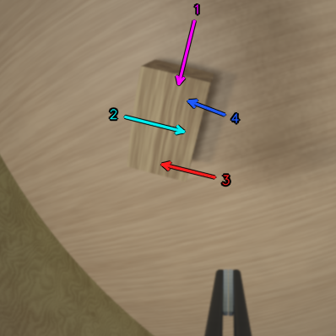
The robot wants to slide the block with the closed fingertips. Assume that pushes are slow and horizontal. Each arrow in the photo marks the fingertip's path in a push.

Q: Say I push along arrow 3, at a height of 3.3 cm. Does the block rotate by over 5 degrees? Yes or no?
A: Yes
